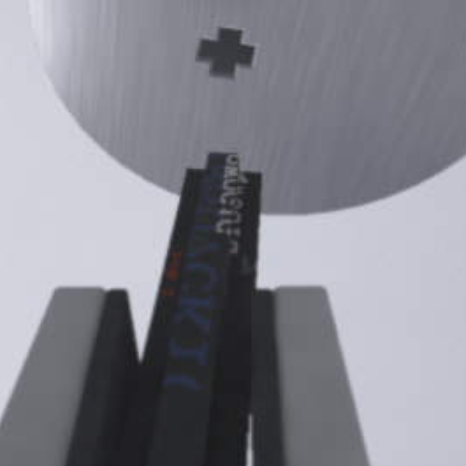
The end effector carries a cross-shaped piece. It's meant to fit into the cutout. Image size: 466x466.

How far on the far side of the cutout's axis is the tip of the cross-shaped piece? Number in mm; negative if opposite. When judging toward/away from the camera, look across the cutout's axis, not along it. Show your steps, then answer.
Tip at [224, 181], cutout at [227, 53]
Gap along the axis ≈ 40.2 mm
Pushed straight in, it lands at [227, 53]
Its miss has a component of 0.2 px further from the camera
Scale that way ≈ 3.53 px/mm
Offset = 0.2 / 3.53 = 0.1 mm
Answer: 0.1

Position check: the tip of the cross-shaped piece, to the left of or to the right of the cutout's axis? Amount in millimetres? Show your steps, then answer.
Tip at [224, 181], cutout at [227, 53]
Gap along the axis ≈ 40.2 mm
Pushed straight in, it lands at [227, 53]
Its miss has a component of 0.4 px to the right
Scale that way ≈ 4.15 px/mm
Offset = 0.4 / 4.15 = 0.1 mm
Answer: 0.1 mm right

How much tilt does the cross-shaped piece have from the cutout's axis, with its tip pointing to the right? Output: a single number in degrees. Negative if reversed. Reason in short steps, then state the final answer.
Tip at [224, 181]
30 mm back along its center line: [196, 379]
If it were straight, that would be at [219, 382]
The difference has a component of 23.2 px to the left
At about 8.74 px/mm, that's 23.2 / 8.74 = 2.7 mm
Its back end leans asin(2.7 / 30) = 5° that way, so its tip points to the right
Answer: 5

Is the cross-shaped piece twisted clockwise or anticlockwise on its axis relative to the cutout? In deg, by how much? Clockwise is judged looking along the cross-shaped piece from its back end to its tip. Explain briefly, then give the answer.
Across its tip, its midline runs from [187, 179] to [261, 183]
Matched to the cutout, that would run from [187, 174] to [261, 188]
So it's rolled about 10° anticlockwise
Answer: 10° anticlockwise
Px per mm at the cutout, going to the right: 4.2
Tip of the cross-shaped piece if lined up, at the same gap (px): [223, 181]
